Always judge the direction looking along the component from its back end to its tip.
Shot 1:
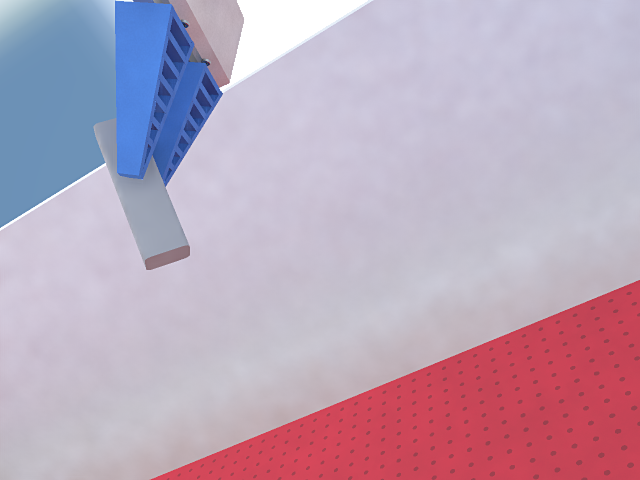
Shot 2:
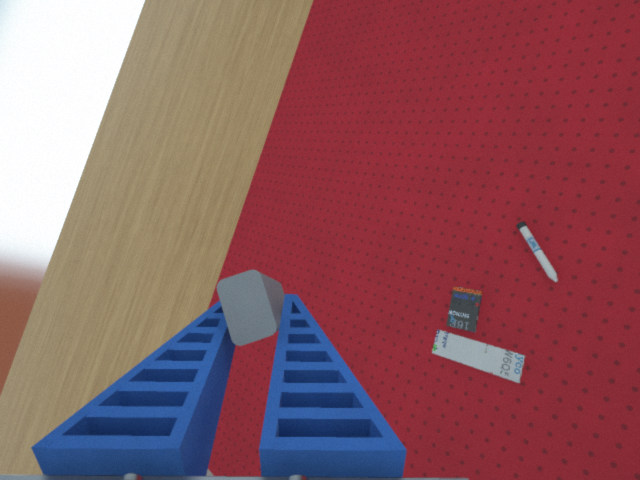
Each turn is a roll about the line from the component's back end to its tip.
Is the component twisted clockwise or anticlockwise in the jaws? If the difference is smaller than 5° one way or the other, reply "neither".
anticlockwise
